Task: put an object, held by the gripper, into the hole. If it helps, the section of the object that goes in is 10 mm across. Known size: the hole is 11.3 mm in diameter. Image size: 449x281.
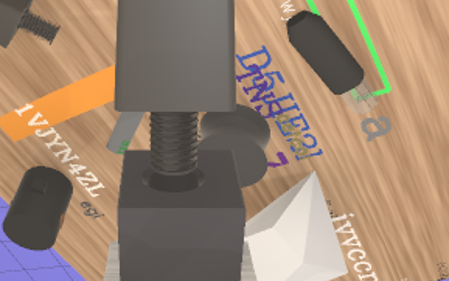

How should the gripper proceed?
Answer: It's lined up and straight, so guide it straight in.
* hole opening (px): (173, 176)
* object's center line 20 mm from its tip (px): (174, 74)
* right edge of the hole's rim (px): (200, 177)
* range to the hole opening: 13.3 cm
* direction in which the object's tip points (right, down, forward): [0.00, 0.82, 0.58]
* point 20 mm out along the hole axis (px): (174, 86)
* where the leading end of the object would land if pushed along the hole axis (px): (173, 176)
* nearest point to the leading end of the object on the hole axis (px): (173, 165)
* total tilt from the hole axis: 0°
